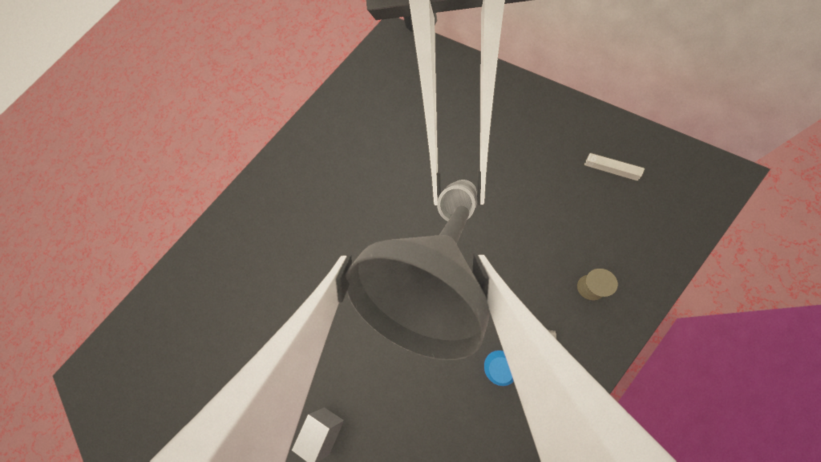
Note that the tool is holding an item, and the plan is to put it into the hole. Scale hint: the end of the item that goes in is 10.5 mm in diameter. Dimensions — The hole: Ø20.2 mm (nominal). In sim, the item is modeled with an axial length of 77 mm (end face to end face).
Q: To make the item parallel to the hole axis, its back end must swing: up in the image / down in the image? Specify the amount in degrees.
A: up, 27°
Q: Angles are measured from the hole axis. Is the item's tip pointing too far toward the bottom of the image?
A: No
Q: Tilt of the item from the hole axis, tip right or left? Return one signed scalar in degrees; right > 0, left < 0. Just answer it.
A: +14
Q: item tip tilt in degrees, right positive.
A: 14
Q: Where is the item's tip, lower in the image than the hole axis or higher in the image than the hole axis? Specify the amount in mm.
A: lower, 3 mm
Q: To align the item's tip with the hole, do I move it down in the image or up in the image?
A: up
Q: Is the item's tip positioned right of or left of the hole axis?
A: right
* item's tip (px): (462, 211)
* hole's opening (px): (455, 204)
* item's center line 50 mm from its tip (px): (432, 269)
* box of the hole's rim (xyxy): [440, 188, 471, 220]
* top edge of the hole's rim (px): (456, 188)
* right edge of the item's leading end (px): (469, 213)
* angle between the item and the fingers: 31°
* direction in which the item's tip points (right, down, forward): [0.41, -0.59, 0.69]
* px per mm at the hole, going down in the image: 1.6
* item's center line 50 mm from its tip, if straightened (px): (457, 225)
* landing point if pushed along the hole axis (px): (463, 209)
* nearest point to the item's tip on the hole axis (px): (454, 207)
